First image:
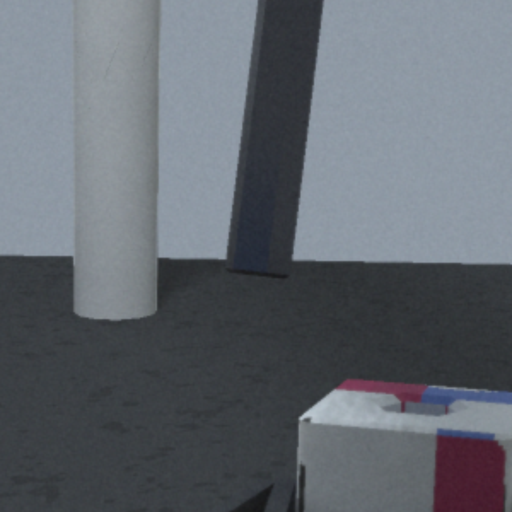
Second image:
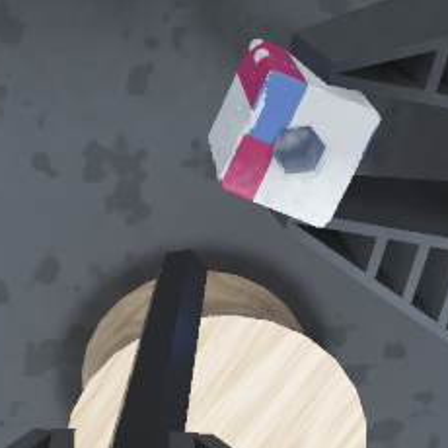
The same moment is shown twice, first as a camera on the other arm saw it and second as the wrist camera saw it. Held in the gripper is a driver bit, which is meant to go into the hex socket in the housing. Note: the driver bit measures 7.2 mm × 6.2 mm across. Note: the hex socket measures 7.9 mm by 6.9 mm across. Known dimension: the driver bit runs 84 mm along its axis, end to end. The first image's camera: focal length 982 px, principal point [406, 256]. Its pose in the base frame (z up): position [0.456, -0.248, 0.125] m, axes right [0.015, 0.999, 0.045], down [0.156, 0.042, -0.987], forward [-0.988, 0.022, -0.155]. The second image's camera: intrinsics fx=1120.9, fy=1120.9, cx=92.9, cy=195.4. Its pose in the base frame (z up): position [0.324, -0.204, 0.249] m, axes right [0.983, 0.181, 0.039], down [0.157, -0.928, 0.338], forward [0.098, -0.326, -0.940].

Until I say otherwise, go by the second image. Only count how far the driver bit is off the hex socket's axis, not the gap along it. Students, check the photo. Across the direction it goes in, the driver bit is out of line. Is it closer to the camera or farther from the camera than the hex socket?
Farther

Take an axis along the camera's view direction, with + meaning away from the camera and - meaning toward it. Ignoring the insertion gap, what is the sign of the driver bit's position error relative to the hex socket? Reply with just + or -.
+

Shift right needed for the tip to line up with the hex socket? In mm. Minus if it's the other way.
20.0

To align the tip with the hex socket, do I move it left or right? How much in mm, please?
20.0 mm right

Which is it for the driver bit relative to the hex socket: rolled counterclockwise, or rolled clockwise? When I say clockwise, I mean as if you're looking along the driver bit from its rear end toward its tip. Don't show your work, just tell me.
Counterclockwise
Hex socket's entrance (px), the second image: [299, 151]
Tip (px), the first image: [256, 275]
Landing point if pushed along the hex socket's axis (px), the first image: [253, 367]
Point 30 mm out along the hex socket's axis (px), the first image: [434, 78]
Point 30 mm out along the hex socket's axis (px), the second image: [334, 225]

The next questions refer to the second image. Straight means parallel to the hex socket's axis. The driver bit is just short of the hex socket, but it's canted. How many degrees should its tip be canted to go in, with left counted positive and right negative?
+4°

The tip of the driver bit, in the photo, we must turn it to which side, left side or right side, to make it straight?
left
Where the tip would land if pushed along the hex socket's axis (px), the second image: [179, 245]
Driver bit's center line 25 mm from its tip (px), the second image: [169, 334]
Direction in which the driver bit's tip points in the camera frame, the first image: [-0.12, 0.99, -0.04]
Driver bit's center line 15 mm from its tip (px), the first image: [274, 135]

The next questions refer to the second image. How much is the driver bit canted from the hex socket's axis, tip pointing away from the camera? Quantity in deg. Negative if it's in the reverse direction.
7
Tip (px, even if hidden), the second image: [182, 271]
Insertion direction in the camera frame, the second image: [0.03, -0.32, 0.95]
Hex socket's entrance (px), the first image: [419, 403]

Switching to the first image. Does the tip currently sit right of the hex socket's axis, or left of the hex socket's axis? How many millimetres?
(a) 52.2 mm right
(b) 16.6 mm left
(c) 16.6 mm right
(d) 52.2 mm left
b
